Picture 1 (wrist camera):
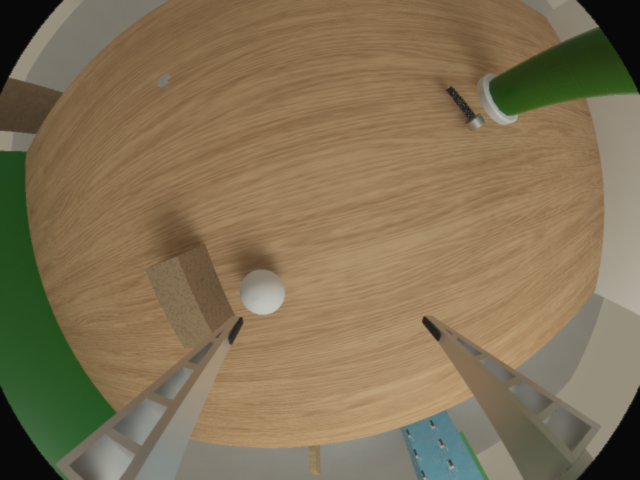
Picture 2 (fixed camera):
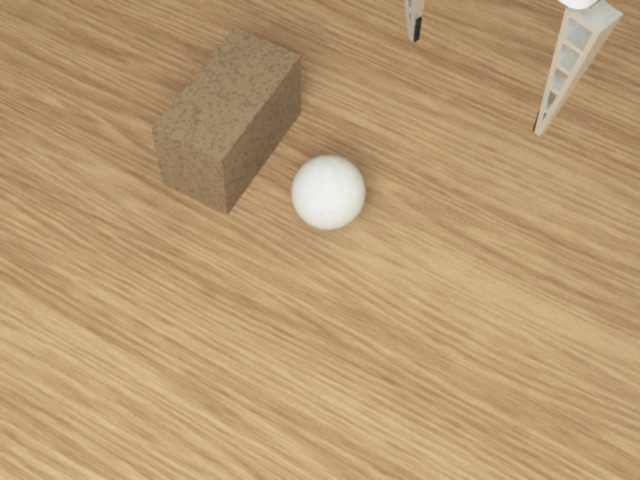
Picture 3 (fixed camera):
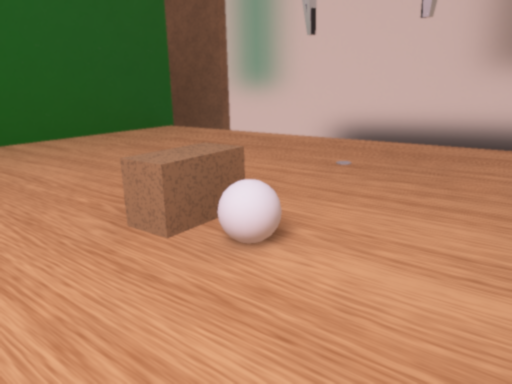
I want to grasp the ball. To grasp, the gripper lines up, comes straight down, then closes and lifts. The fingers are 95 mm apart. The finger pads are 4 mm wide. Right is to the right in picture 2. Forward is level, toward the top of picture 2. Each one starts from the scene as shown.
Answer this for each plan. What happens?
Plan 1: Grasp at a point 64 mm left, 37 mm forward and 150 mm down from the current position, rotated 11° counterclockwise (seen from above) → A finger catches its edge, and pushes it aside.
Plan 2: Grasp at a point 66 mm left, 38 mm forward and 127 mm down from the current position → The fingers miss it, and close on air.
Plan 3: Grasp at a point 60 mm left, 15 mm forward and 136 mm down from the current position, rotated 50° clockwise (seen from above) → A finger catches its edge, and pushes it aside.
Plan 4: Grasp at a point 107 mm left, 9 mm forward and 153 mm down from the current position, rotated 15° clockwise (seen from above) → A finger hits the box on the way in.
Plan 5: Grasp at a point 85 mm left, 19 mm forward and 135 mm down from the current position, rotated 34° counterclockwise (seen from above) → It's held firmly, and lifts cleanly.
